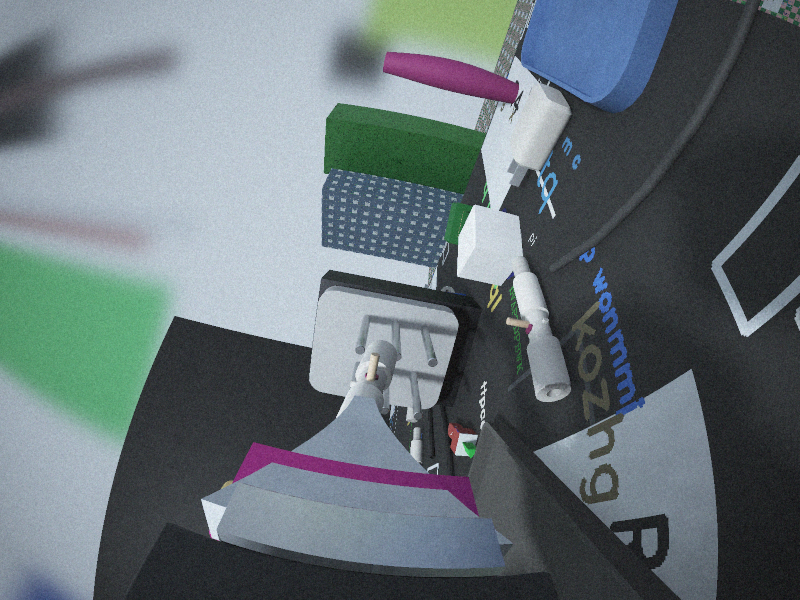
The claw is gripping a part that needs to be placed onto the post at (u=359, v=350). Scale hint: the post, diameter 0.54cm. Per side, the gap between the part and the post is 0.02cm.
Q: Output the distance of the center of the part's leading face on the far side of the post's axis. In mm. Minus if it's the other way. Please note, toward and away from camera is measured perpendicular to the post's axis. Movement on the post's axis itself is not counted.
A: -11.0

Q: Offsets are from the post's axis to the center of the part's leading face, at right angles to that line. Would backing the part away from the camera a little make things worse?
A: No

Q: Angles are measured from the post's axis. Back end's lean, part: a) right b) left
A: b

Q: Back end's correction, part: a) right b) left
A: a

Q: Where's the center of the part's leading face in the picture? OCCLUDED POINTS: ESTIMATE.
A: (381, 354)

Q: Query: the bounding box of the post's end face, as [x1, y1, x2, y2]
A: [354, 345, 364, 354]

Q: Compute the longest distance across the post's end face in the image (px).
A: 10

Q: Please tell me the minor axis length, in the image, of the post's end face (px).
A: 9

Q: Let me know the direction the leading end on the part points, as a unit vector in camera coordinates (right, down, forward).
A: [0.09, -0.24, 0.97]

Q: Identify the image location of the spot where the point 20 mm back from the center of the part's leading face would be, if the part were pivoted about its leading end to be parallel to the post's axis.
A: (380, 375)

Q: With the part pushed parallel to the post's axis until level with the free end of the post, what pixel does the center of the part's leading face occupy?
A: (383, 334)
